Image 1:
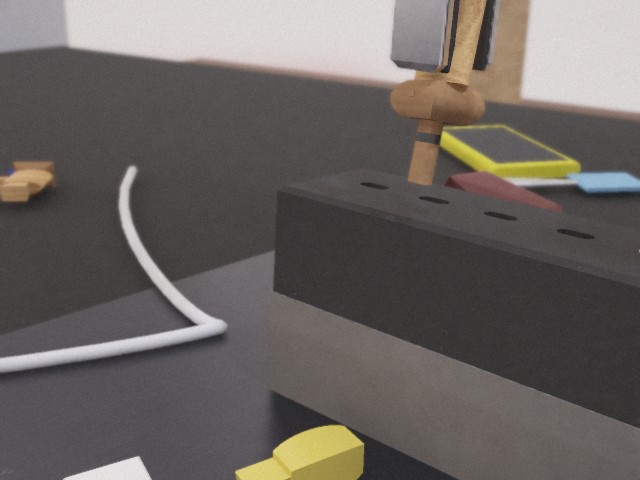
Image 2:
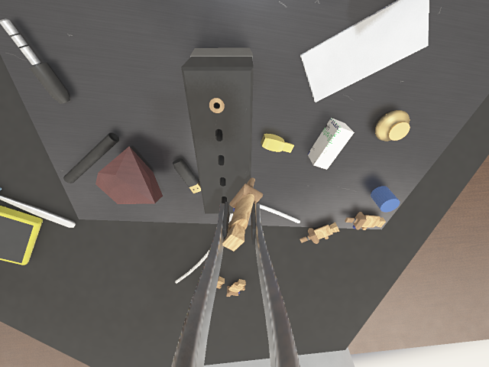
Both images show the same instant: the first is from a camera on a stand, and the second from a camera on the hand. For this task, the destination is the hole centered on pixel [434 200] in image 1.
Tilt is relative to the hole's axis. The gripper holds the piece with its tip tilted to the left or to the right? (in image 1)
The tip is tilted to the left.
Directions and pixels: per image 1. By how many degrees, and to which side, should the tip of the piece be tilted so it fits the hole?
6° to the right
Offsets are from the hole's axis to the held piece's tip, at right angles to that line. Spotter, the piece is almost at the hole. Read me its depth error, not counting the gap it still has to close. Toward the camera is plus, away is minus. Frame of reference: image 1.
+24.7 mm
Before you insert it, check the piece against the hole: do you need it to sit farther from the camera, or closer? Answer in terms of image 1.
Farther
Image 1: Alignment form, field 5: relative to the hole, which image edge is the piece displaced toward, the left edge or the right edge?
Left edge
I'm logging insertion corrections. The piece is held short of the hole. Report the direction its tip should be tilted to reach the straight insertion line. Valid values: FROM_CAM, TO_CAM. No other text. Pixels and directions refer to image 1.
FROM_CAM
